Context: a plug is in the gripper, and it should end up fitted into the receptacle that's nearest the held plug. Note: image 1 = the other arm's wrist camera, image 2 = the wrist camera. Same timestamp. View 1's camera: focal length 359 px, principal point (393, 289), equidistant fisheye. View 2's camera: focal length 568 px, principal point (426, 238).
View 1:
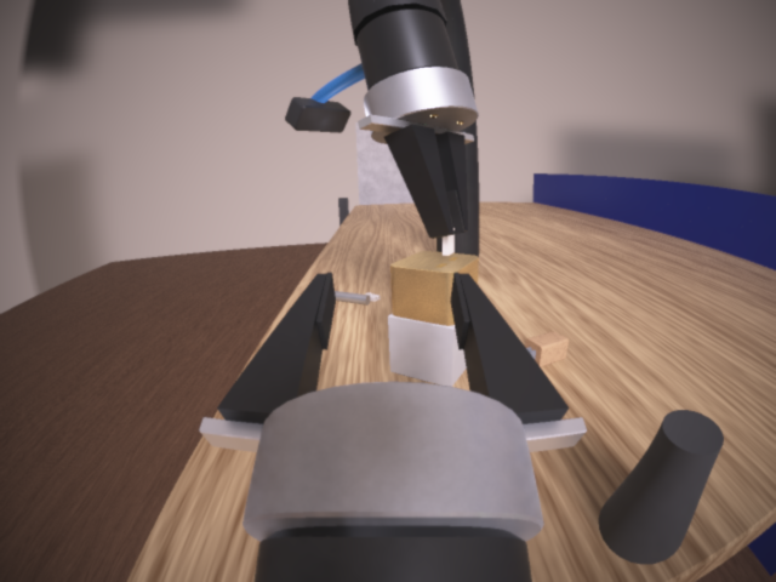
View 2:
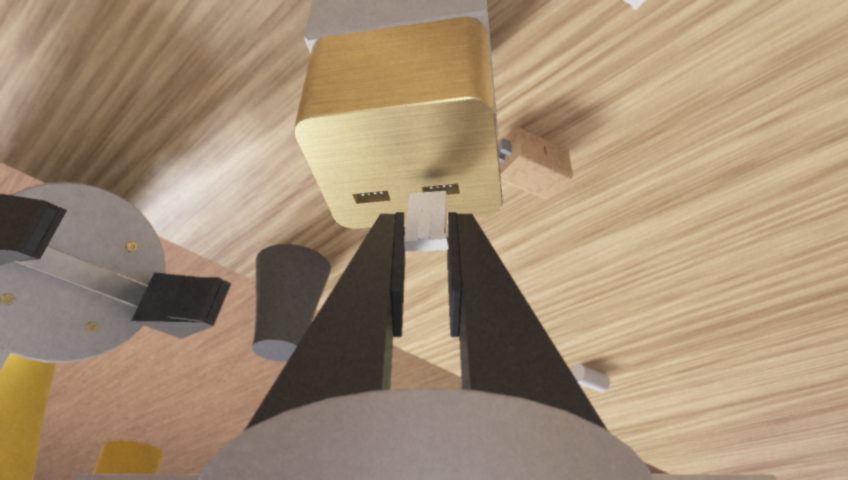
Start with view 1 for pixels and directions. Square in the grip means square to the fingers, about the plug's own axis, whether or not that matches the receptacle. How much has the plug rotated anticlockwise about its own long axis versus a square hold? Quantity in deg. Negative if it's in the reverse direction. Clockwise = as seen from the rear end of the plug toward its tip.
9

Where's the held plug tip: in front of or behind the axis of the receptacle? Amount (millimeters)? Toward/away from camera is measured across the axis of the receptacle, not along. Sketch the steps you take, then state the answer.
View 1: tip at (448, 253), receptacle at (453, 258)
View 2: tip at (428, 196), receptacle at (440, 190)
Let g be the gap along the axis, d the offset away from view 1's camera, and s the offset to the right in view 1
s ≈ -3.6 mm
In view 1 it looks 3.6 mm out along the axis: 0.97 g + 0.23 d = 3.6
In view 2 it looks -3.7 mm across the axis (right is positive): 0.86 d + 0.5 s = -3.7
Solving: g = 4.2 mm, d = -2.2 mm
=> in front, 2.2 mm

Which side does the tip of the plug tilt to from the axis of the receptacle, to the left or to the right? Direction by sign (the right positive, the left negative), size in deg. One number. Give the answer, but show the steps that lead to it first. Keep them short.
Tip at (448, 253)
10 mm back along its center line: (448, 240)
If it were straight, that would be at (448, 240)
The difference has a component of 0.3 px to the left
At about 1.39 px/mm, that's 0.3 / 1.39 = 0.2 mm
Its rear end leans asin(0.2 / 10) = 1° that way, so its tip points to the right
=> 1

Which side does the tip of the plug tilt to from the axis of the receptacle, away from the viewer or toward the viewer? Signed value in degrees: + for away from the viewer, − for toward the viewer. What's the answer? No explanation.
2

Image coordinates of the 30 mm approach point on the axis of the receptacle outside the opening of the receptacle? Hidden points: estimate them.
(453, 218)

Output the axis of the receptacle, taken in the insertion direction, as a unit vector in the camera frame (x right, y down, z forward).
[0.04, 0.95, 0.30]

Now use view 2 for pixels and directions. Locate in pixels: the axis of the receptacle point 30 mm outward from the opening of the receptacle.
(440, 271)

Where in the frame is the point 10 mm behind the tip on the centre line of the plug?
(426, 222)

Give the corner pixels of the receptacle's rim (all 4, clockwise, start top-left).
(421, 186), (458, 183), (460, 193), (423, 197)

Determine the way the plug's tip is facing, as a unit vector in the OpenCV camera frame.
[0.05, -0.80, 0.60]

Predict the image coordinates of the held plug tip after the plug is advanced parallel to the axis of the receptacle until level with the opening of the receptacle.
(428, 186)

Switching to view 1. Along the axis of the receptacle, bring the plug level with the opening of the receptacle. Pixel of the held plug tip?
(448, 259)

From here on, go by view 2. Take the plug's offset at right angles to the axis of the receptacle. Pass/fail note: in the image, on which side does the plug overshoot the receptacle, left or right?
Left

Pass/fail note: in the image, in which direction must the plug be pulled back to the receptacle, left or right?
Right
